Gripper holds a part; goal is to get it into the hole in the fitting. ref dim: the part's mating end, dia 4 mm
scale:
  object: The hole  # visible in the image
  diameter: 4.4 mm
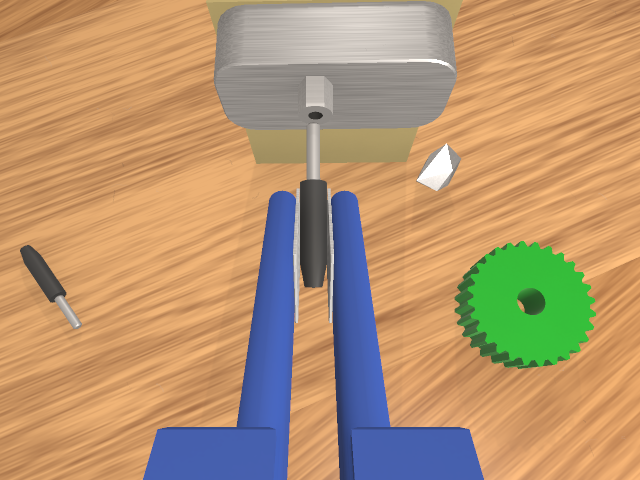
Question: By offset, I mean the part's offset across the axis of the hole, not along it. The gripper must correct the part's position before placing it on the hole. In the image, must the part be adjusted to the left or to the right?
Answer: To the right
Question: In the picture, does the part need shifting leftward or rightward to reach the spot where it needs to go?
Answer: It needs shifting rightward.
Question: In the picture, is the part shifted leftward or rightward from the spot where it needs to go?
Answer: It's shifted leftward.
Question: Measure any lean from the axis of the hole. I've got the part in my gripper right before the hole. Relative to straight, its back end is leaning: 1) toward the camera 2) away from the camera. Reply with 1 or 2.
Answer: 2
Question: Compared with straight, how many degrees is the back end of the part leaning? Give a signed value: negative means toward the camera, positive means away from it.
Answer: +10°
